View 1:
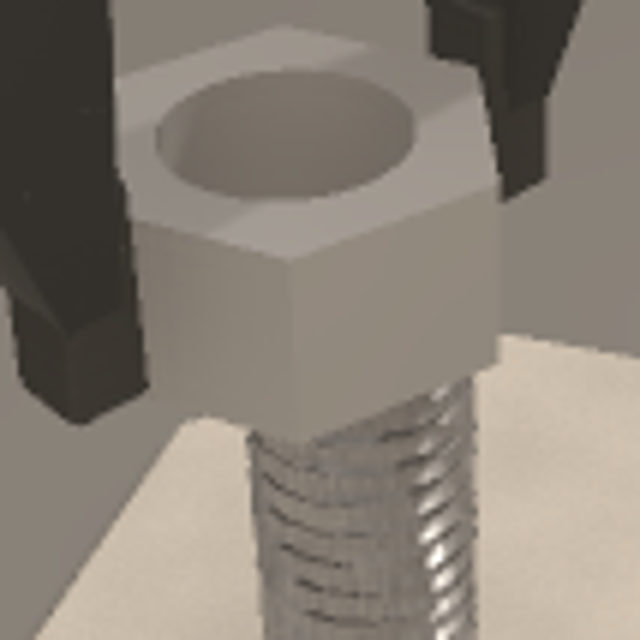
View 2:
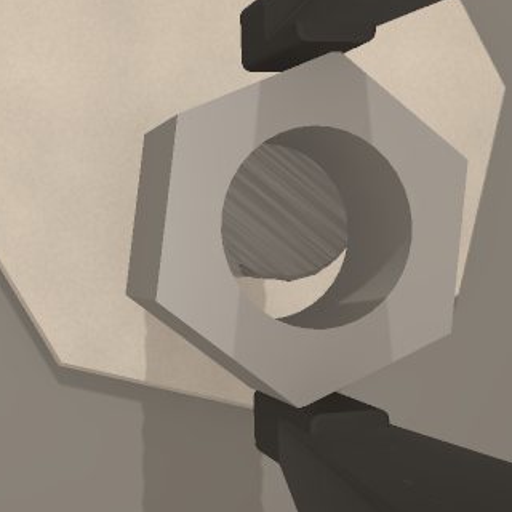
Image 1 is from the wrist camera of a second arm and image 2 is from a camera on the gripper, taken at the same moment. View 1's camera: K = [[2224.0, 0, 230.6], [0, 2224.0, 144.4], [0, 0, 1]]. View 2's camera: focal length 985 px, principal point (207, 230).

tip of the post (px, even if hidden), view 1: (356, 323)
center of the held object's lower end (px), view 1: (294, 309)
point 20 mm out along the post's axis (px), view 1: (348, 151)
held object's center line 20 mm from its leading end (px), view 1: (285, 135)
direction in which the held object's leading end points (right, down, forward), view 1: [0.06, 0.86, 0.50]
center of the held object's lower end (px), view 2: (266, 231)
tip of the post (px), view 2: (288, 200)
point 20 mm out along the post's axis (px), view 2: (342, 192)
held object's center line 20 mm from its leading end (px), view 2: (317, 227)
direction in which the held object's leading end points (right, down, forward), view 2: [-0.26, 0.03, 0.97]
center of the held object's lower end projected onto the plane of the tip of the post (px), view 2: (262, 231)
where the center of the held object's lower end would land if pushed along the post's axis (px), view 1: (295, 324)

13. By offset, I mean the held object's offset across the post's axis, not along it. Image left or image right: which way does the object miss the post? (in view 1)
Image left

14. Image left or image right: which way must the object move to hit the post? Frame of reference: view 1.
Image right

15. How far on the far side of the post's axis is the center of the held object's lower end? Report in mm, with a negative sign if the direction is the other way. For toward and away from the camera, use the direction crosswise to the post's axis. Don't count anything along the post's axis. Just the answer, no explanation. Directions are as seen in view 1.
0.4
